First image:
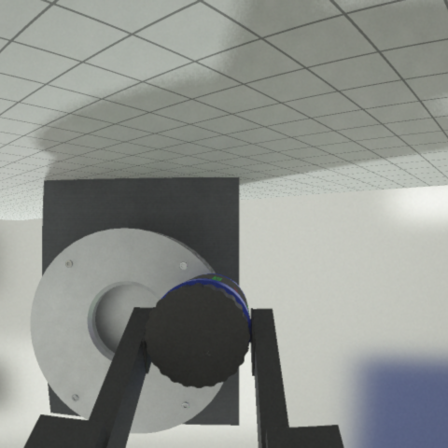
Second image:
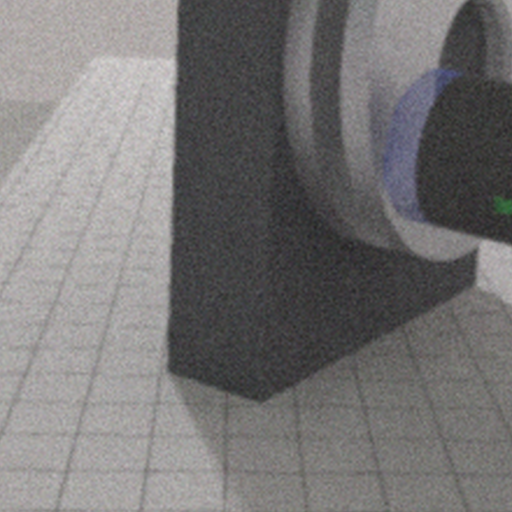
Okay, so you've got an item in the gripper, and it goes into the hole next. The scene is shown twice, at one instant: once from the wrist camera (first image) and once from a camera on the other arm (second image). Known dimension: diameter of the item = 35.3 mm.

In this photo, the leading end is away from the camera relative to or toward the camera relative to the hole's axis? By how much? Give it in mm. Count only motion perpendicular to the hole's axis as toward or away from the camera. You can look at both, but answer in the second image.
Toward, 41 mm
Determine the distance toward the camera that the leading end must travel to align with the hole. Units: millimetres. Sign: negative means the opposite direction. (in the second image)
-41
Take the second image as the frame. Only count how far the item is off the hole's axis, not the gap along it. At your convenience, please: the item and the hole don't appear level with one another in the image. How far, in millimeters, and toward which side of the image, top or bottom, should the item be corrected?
Toward the top, 19 mm
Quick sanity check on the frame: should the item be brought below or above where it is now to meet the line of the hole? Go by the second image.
Above
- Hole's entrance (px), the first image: (128, 324)
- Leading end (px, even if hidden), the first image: (211, 309)
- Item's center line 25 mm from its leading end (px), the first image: (207, 316)
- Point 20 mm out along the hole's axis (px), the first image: (117, 331)
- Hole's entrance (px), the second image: (476, 75)
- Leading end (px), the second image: (418, 143)
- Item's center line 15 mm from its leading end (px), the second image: (476, 155)
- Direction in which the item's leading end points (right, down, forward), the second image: [-0.84, -0.19, 0.51]
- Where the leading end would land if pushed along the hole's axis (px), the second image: (388, 137)
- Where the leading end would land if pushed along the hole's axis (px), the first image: (212, 307)
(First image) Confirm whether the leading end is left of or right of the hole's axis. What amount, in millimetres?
Right, 44 mm
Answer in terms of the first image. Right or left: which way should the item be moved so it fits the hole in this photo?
left
